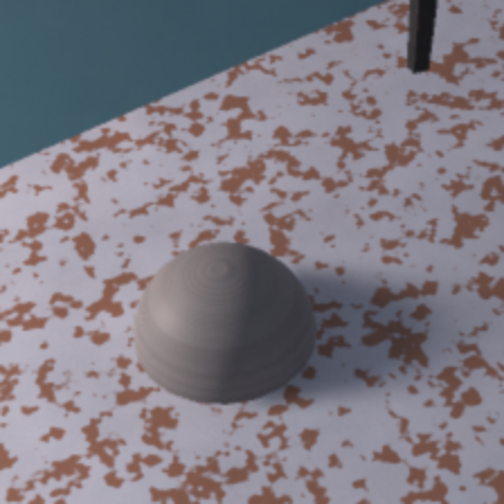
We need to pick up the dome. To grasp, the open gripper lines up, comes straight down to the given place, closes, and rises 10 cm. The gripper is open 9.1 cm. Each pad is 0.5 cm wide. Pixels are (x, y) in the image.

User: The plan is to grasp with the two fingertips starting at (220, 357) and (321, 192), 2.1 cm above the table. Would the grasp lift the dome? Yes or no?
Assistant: No
